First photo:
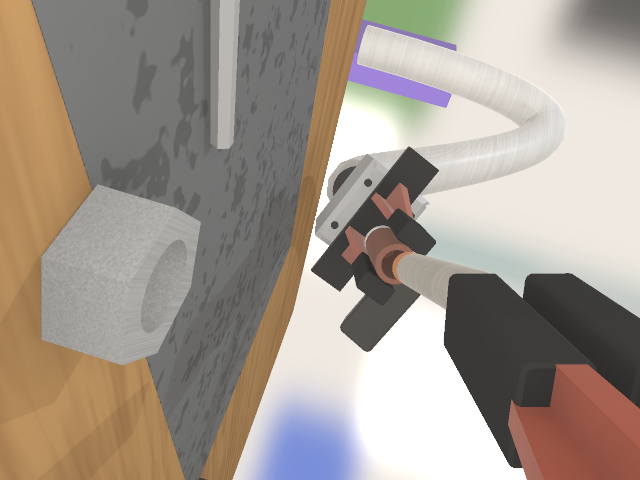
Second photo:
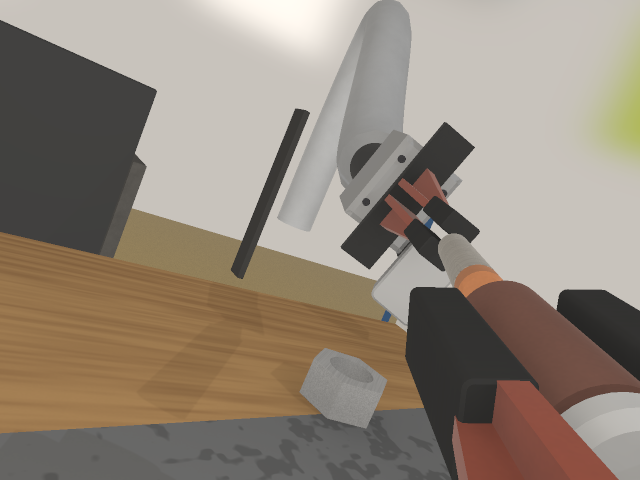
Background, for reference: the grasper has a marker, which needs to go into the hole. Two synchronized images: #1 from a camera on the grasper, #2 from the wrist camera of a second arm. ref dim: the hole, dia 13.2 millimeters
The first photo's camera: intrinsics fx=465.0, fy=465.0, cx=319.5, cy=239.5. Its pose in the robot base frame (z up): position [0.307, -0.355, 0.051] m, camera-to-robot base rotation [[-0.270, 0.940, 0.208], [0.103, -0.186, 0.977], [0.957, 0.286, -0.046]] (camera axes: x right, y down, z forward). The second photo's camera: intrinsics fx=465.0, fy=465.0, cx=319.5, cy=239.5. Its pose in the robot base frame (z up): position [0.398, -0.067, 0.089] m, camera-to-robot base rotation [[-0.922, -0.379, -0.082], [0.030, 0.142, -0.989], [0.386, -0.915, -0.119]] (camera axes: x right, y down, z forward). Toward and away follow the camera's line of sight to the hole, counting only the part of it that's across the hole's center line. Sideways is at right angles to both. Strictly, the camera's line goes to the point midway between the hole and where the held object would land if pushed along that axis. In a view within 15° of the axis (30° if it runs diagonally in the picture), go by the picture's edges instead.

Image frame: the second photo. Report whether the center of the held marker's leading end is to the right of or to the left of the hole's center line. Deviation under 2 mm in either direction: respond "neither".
neither
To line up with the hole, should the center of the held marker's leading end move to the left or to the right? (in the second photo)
left
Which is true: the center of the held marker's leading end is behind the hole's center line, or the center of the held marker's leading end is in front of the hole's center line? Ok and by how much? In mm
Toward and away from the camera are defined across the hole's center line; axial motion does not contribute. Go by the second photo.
behind, 5.1 mm
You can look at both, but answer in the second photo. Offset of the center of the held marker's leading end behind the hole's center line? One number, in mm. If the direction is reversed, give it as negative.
5.1
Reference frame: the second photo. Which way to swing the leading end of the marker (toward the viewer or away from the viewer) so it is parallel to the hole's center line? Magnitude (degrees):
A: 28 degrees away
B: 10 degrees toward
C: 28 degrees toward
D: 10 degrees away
D
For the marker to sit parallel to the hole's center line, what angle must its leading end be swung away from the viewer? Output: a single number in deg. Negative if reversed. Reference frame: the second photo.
10
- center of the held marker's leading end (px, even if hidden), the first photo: [407, 267]
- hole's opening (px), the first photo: [396, 264]
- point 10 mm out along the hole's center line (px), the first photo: [400, 271]
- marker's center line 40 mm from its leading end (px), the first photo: [437, 280]
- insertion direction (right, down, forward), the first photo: [-0.02, -0.22, 0.98]
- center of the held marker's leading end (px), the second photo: [483, 295]
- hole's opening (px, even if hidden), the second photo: [499, 322]
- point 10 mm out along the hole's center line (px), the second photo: [483, 303]
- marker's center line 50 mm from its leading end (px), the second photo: [459, 258]
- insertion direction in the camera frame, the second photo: [-0.02, 0.26, -0.97]
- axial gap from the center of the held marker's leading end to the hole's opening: 22.5 mm
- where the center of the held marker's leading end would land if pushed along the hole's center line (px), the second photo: [518, 336]
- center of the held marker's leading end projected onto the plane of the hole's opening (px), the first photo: [397, 253]
